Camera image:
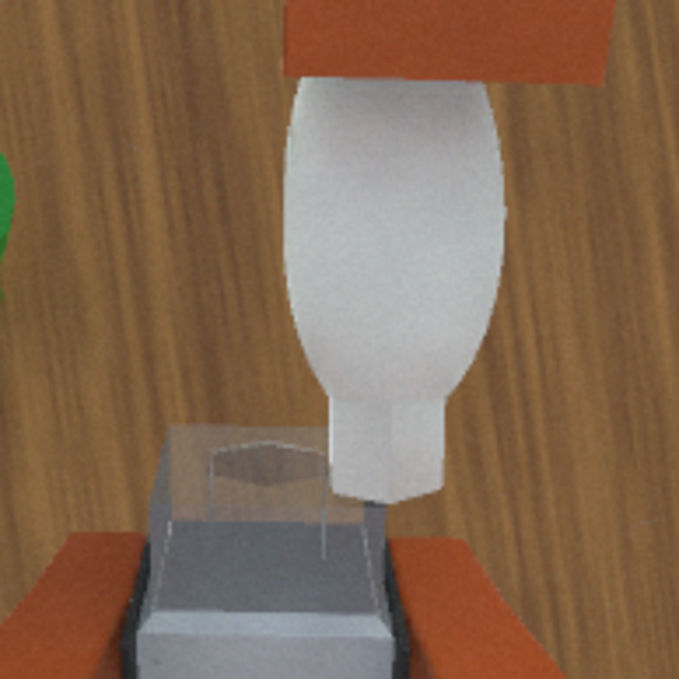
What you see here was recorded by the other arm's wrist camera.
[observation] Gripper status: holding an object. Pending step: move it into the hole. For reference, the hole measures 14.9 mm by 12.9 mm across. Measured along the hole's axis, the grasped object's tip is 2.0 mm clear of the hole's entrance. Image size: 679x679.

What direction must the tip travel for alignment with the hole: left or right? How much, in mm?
13 mm left
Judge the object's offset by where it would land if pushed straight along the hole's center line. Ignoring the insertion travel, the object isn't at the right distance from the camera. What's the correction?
Move it farther from the camera.
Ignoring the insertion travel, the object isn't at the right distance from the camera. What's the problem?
It's too close to the camera.
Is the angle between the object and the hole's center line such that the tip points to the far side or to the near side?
Far side
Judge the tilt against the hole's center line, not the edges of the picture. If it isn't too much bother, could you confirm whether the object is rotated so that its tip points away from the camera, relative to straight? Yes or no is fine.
Yes
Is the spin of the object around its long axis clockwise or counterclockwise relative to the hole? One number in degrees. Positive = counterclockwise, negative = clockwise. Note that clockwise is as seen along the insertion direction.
-1
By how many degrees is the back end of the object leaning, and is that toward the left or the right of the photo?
3°, toward the left.
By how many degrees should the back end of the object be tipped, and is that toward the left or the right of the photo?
3°, toward the right.
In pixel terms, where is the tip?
(384, 479)
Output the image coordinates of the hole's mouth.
(268, 462)
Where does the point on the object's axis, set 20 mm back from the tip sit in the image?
(386, 286)
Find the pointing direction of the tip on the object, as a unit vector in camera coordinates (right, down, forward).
[0.05, 0.88, 0.47]
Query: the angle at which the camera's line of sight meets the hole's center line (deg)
71
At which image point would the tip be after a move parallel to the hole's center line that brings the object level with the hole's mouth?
(383, 497)
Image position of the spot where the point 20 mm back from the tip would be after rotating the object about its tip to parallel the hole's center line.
(396, 283)
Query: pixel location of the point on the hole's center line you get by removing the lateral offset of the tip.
(268, 445)
